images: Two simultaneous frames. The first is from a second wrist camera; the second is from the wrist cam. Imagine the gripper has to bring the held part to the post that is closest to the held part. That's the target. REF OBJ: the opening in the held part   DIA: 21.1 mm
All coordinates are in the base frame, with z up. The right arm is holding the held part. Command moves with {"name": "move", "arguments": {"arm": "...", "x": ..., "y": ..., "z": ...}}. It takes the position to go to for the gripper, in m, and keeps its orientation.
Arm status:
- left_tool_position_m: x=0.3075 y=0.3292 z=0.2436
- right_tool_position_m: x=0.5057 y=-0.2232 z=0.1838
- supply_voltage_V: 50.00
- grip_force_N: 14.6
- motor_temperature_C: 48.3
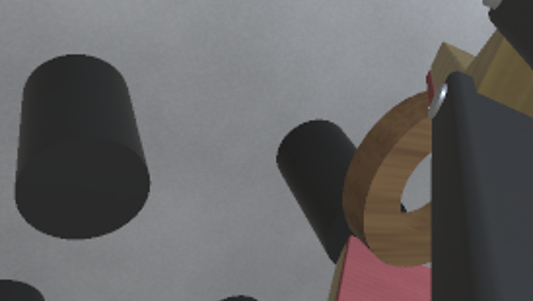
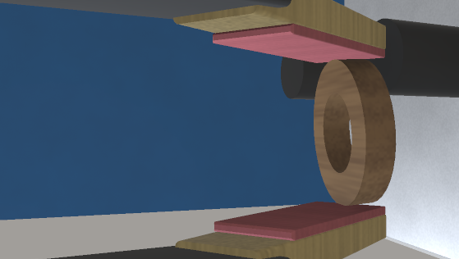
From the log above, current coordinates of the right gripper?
x=0.5057 y=-0.2232 z=0.1838
